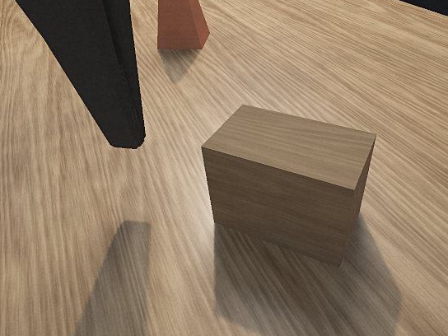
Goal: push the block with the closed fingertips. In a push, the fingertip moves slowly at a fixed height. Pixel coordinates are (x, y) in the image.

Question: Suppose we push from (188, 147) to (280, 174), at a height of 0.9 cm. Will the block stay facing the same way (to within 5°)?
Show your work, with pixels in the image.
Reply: In the image, it goes mostly right.
The center of mass is at (288, 181). Projected to the push's height, it's at (287, 203).
The push's line passes above the center of mass.
Pushing right, above the center of mass, turns it clockwise.
Answer: No.
